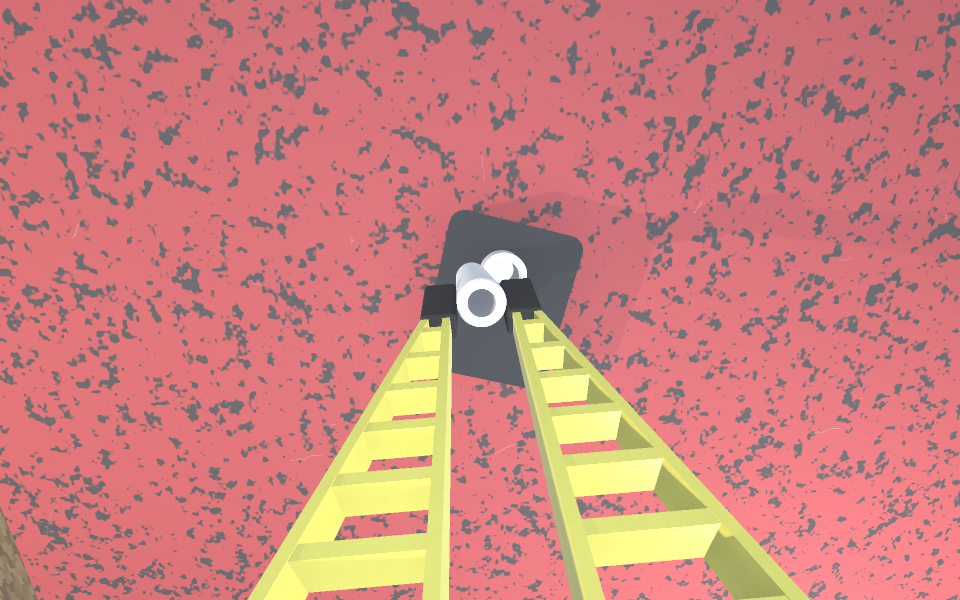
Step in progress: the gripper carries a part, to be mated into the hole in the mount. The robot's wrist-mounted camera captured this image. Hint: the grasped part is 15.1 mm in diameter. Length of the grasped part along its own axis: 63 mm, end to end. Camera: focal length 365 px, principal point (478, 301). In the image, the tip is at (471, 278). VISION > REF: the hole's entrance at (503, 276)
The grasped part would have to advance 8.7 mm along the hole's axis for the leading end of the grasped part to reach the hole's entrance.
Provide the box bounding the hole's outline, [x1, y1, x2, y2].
[488, 261, 519, 291]

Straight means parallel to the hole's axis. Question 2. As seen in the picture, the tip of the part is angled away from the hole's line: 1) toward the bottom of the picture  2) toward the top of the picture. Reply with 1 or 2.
1

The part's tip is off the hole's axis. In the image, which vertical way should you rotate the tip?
Up

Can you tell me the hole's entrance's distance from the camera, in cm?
18.1 cm

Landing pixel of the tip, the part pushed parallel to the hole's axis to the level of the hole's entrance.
(471, 275)

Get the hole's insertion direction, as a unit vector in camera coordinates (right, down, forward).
[-0.03, -0.23, 0.97]

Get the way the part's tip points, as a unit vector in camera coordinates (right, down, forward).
[-0.07, -0.18, 0.98]

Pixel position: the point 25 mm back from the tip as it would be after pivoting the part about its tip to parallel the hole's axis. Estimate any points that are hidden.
(472, 289)

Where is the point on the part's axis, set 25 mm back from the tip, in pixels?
(474, 285)

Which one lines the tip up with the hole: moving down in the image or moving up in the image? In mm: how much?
0.5 mm down
